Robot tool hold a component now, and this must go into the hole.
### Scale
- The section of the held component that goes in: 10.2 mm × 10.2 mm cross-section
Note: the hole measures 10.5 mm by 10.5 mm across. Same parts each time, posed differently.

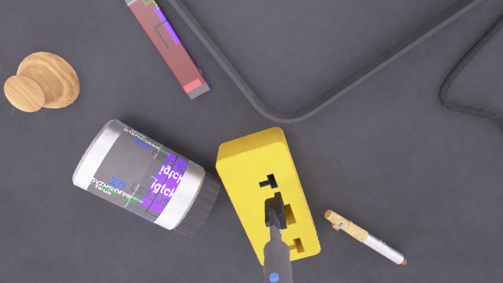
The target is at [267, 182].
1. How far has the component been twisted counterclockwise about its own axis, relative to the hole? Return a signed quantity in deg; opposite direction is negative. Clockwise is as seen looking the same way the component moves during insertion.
-2.4
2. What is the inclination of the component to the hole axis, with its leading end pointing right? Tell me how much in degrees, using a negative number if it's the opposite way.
+1.6
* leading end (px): [273, 198]

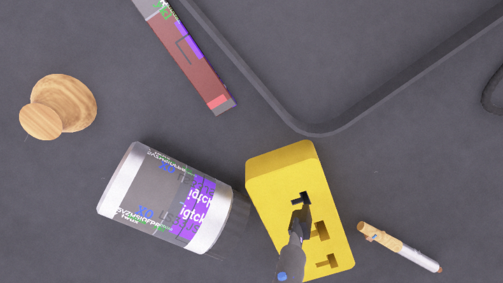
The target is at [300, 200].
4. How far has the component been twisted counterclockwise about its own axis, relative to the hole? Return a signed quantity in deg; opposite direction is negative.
-6.1
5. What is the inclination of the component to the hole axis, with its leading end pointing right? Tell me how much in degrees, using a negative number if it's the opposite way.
+11.4
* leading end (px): [302, 210]

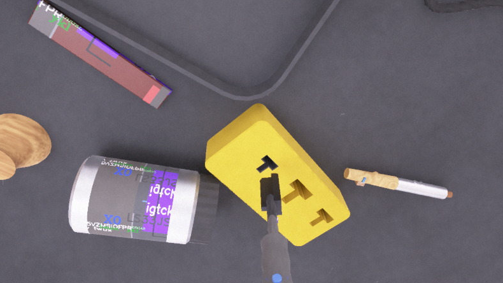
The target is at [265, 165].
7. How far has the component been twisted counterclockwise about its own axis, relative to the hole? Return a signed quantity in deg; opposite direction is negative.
-34.2
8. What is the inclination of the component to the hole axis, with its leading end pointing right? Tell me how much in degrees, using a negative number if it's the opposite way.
+3.8
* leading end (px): [269, 178]

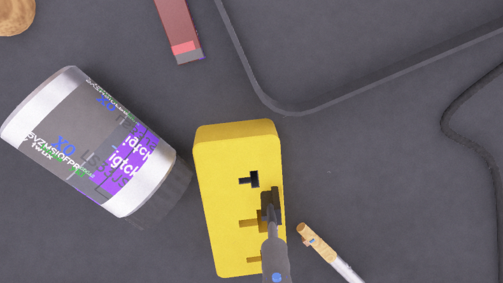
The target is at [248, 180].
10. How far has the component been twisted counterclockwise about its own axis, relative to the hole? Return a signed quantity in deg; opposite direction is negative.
0.0
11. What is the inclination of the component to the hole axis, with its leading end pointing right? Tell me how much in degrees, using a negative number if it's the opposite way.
+4.1
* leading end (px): [269, 192]

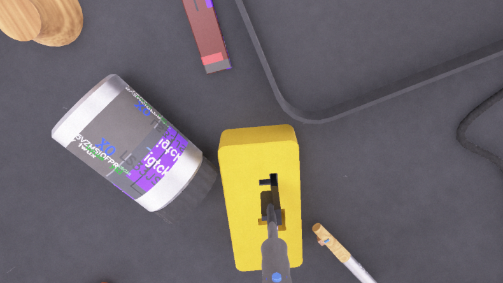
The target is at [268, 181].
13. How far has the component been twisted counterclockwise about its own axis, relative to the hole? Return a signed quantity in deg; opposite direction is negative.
0.0
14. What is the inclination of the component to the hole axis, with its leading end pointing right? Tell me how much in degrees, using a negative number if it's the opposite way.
0.0
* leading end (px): [269, 192]

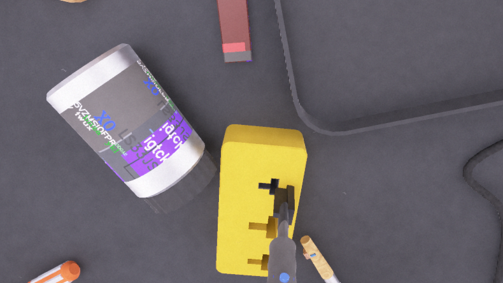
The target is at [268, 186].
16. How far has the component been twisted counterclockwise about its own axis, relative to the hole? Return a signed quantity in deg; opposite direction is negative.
-1.7
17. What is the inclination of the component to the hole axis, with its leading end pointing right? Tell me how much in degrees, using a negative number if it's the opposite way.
+3.8
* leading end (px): [283, 190]

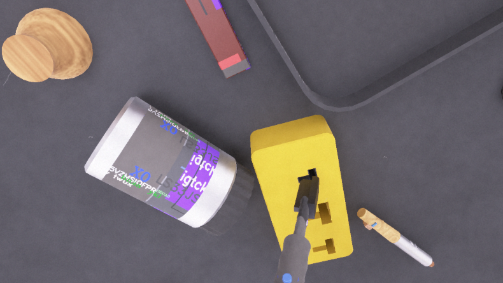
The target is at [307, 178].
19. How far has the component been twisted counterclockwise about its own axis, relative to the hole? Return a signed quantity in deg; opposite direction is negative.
-10.0
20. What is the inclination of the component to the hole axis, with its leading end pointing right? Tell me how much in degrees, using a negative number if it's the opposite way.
+18.0
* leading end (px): [310, 181]

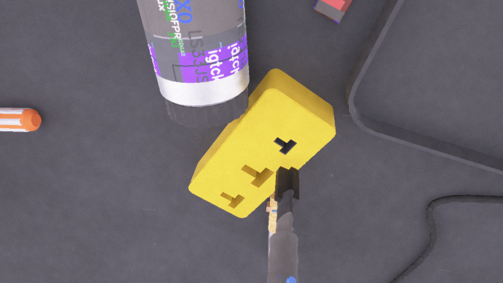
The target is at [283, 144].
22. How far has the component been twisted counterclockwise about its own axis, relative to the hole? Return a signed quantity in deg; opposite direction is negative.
+7.7
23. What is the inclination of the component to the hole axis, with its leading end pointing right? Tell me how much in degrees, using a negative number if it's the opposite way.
-1.7
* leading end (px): [285, 170]
